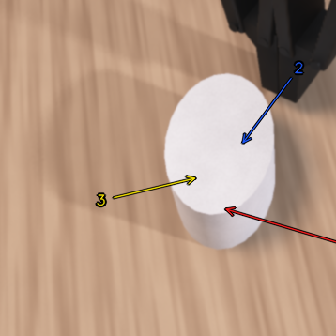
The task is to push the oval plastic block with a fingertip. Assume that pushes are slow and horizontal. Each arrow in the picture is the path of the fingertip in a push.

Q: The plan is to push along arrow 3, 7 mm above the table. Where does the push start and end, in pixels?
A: From (113, 197) to (194, 178)

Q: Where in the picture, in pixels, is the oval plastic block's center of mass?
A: (222, 160)

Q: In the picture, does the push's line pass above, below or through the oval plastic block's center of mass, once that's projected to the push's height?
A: Through it

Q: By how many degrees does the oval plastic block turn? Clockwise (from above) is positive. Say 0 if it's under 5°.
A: 0
